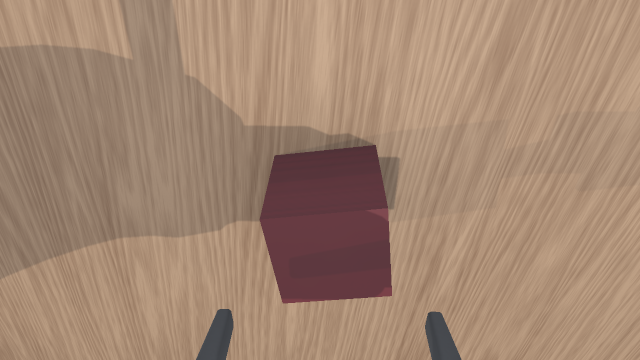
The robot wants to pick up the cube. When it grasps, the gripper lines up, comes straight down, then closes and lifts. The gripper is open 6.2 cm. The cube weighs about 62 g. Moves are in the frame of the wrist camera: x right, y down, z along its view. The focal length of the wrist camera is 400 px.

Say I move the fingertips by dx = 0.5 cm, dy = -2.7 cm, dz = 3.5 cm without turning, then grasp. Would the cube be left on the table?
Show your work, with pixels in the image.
Open fingertips: (263, 221) and (416, 222)
Their height above the table: 1.4 cm
Way in: clear.
The fingers overlap it by 2.7 cm from their tips.
Width at the pads: 4.2 cm
Once gripped, the pads press on it about 5° from head-on.
Weight: about 62 g
Center of mass: (330, 222), 0.5 cm horizontally from the middle of where it's gripped
The pads can hold that.
Answer: No.

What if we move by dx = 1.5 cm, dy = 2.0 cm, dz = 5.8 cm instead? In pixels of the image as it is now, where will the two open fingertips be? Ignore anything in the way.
(292, 316) and (426, 318)

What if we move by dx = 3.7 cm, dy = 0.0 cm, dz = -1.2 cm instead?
(350, 331) and (565, 334)

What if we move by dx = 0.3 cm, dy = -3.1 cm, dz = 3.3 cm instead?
(258, 213) and (413, 214)

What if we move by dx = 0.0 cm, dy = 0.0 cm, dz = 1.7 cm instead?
(242, 300) and (413, 303)

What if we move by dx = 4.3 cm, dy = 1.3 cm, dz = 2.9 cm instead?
(356, 323) and (515, 326)

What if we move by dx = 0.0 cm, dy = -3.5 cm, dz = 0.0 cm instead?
(232, 207) and (426, 208)
